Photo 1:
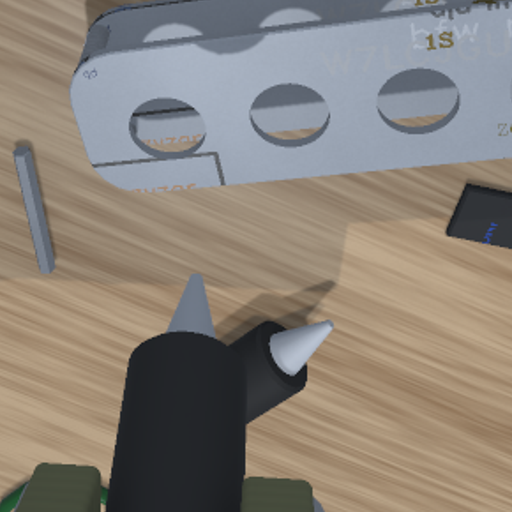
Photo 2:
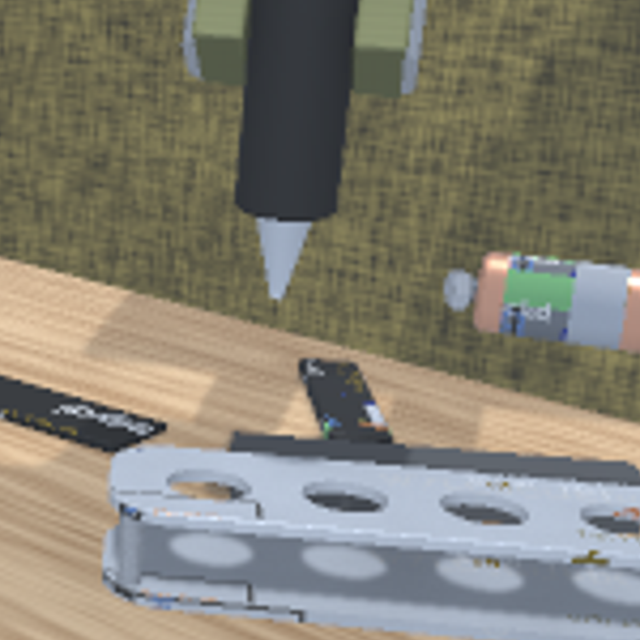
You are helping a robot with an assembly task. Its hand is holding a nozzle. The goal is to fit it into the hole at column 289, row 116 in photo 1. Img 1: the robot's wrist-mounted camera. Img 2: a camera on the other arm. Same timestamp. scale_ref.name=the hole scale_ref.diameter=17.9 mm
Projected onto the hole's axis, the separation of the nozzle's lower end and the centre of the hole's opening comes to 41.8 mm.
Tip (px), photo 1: (196, 277)
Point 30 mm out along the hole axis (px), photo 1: (292, 213)
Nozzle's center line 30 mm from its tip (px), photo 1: (181, 436)
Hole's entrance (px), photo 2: (345, 496)
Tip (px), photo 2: (276, 298)
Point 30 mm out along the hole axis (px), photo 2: (362, 358)
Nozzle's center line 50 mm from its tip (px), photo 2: (301, 47)
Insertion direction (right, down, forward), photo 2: [-0.05, 0.96, 0.28]
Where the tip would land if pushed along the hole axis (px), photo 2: (255, 492)
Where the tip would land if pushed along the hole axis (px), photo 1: (210, 132)
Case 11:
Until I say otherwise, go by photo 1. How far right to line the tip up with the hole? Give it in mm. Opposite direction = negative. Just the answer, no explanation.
18
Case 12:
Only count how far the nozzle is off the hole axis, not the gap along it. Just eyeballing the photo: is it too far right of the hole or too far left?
It's too far left.
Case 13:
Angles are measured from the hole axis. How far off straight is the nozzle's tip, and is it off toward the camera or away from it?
3°, toward the camera
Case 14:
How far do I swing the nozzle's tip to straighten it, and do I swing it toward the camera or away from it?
3°, away from the camera
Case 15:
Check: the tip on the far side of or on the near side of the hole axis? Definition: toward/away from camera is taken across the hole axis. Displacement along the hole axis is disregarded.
Far side
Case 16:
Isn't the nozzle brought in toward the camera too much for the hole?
No
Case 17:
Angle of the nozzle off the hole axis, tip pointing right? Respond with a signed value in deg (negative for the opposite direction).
0
